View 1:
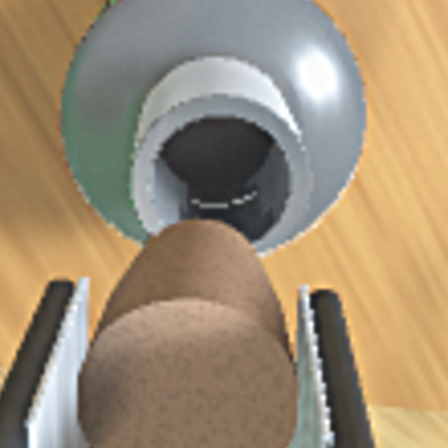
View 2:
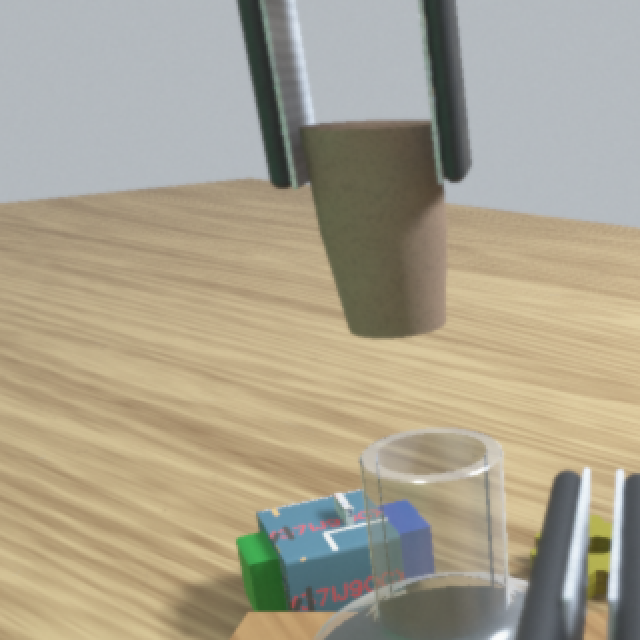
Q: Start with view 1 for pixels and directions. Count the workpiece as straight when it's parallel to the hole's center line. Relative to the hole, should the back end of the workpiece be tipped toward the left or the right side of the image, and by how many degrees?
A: Toward the right side, 2 degrees

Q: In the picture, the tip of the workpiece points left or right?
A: right

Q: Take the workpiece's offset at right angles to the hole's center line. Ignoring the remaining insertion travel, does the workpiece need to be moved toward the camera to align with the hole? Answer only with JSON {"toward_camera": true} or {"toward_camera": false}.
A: {"toward_camera": true}

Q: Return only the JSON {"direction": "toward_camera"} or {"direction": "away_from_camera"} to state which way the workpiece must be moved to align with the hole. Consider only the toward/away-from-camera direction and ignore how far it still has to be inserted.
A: {"direction": "toward_camera"}

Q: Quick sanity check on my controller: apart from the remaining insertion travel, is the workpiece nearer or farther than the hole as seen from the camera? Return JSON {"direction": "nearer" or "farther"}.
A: {"direction": "farther"}

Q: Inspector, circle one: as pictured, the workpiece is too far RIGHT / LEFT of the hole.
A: Left

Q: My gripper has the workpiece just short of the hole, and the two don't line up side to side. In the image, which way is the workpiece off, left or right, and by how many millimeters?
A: Left, 4 mm

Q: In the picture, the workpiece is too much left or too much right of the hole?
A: Too much left
